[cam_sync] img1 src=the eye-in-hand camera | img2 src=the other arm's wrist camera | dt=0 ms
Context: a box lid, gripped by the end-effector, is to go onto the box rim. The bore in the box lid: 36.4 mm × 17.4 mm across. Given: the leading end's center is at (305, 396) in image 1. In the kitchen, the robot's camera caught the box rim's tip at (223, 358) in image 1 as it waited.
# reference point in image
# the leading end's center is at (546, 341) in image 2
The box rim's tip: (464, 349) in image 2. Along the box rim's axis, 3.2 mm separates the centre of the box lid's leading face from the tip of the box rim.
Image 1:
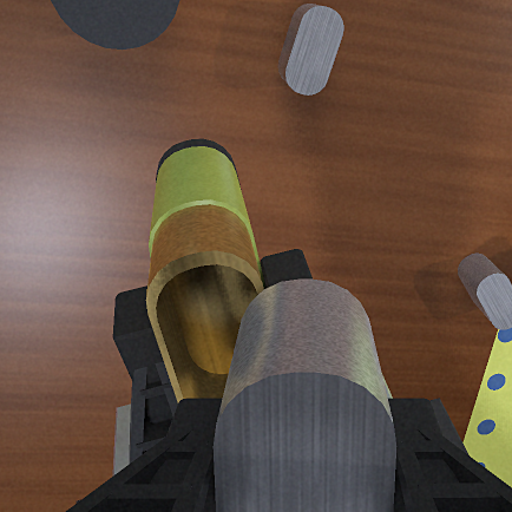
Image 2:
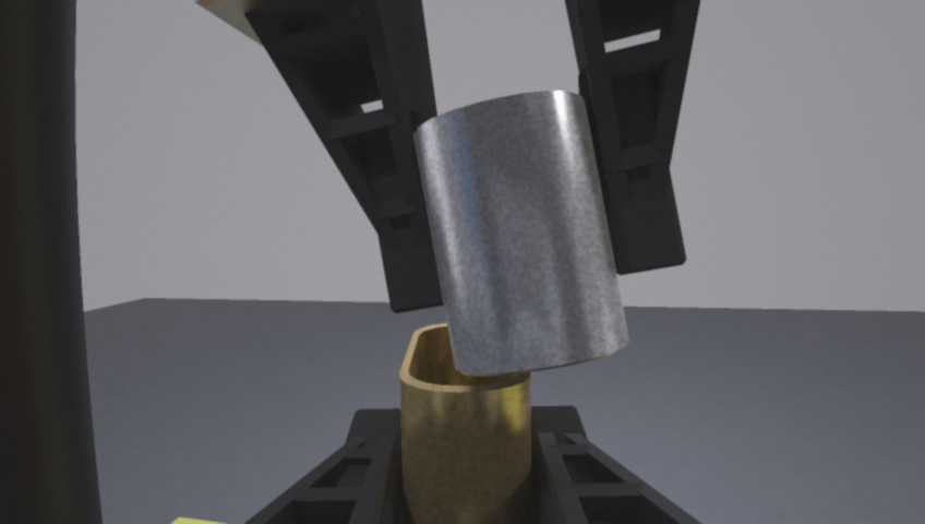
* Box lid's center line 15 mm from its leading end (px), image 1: (305, 458)

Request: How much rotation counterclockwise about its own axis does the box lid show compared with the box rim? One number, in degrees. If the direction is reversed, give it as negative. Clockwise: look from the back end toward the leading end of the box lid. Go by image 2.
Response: -11.3

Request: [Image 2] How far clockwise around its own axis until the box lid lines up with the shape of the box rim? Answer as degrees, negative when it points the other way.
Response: -11.3

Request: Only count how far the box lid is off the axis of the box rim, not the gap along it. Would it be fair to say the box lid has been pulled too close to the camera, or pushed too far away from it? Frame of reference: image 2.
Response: pulled

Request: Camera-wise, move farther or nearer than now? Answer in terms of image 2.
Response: Farther
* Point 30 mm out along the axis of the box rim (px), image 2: (461, 139)

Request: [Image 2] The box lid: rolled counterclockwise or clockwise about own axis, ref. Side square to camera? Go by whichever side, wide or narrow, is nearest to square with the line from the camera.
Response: Clockwise
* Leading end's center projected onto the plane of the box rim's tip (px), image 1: (301, 383)

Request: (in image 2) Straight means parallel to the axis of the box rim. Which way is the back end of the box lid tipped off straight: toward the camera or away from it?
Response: The back end is tipped away from the camera.

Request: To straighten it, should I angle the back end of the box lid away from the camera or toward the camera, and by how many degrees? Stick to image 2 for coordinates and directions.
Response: Toward the camera, 7.3 degrees

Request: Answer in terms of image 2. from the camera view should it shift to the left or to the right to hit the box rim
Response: to the left

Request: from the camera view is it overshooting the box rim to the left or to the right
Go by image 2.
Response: to the right

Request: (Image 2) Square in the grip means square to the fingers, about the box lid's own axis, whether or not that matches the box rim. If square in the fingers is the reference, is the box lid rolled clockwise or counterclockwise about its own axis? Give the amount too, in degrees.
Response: 0.0°
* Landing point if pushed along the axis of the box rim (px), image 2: (546, 365)
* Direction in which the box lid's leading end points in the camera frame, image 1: [-0.01, -0.28, 0.96]
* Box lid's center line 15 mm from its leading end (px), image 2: (525, 228)

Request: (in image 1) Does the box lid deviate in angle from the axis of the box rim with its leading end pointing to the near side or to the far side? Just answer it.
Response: Far side

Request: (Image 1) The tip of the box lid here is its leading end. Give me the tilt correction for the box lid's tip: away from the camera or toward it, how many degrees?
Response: Toward the camera, 7.6°
